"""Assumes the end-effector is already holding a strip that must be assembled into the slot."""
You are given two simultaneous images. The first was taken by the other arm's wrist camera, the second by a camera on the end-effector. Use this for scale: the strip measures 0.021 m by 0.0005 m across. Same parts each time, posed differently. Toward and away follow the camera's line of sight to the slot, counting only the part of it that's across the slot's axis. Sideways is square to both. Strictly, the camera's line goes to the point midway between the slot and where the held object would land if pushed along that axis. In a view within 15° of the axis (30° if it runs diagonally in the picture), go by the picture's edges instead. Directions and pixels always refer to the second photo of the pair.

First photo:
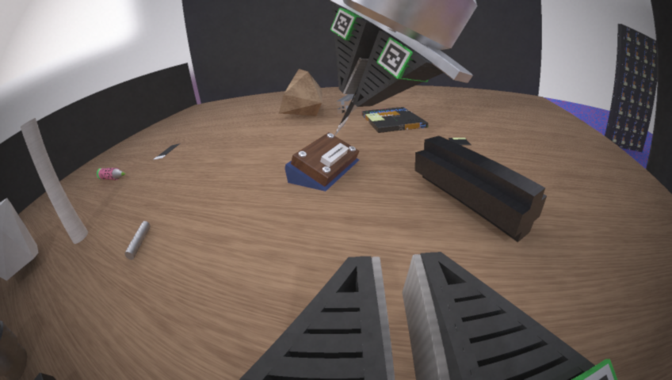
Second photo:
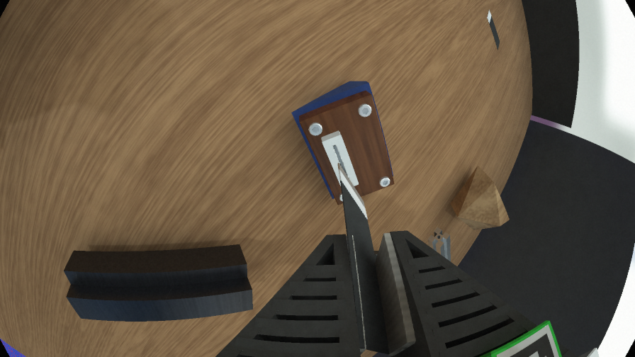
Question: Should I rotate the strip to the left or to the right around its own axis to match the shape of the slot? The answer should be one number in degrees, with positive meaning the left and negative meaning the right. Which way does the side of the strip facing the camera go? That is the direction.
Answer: -10
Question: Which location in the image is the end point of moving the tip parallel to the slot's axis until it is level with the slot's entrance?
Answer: [340, 153]
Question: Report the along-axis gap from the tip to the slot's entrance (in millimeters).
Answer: 24.0 mm

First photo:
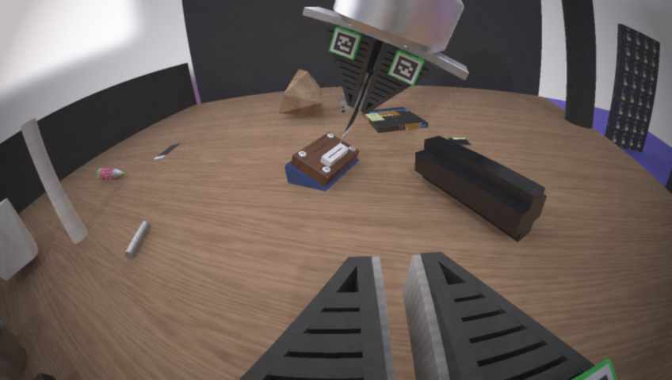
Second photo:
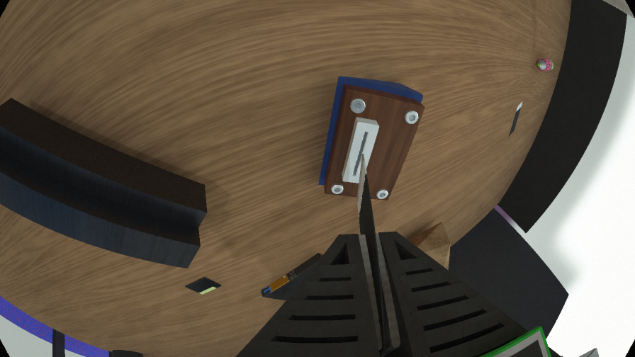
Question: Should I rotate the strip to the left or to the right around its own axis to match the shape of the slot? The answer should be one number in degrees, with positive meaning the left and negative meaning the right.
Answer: -10
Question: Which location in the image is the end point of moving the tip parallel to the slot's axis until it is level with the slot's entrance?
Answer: [354, 154]
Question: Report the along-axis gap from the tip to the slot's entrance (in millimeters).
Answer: 16.1 mm

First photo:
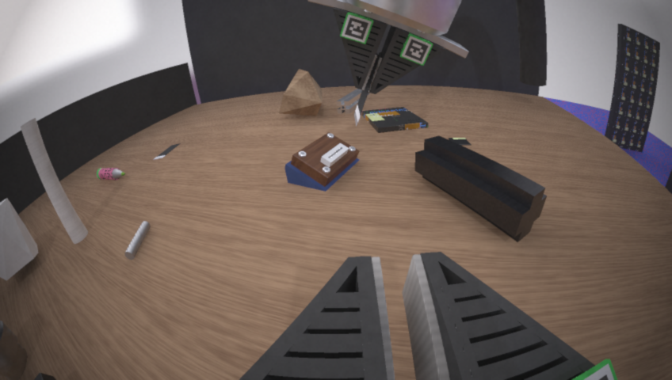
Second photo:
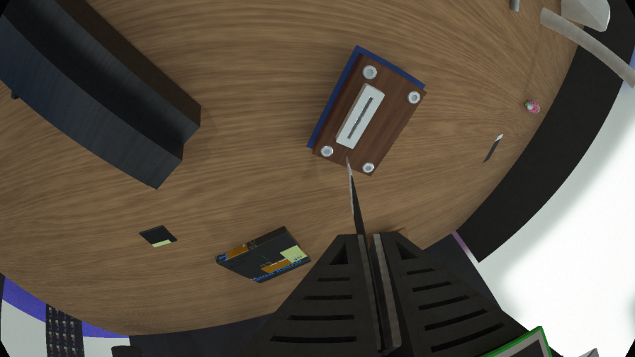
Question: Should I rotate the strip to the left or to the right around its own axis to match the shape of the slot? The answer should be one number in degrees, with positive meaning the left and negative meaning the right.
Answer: -33
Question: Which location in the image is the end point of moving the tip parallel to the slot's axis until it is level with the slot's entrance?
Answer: [343, 144]
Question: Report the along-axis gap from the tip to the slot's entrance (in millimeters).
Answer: 26.6 mm

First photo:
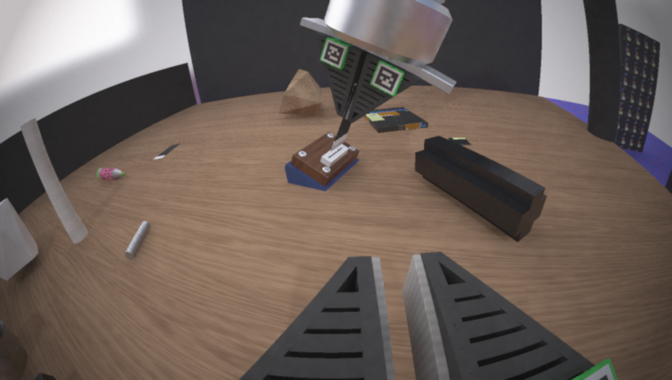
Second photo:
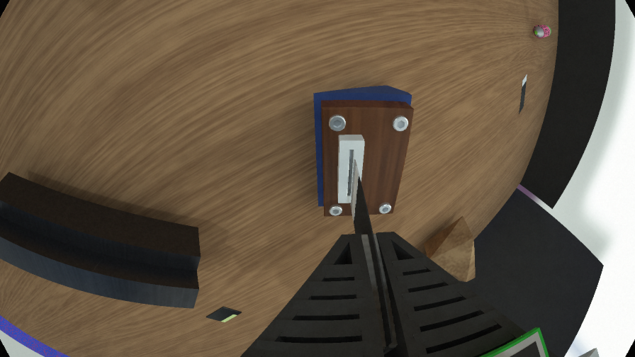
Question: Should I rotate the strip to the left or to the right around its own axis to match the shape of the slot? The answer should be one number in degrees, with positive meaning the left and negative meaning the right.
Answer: 0
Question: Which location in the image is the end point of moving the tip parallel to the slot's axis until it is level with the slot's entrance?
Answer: [351, 175]
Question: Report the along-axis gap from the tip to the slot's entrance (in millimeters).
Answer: 5.6 mm
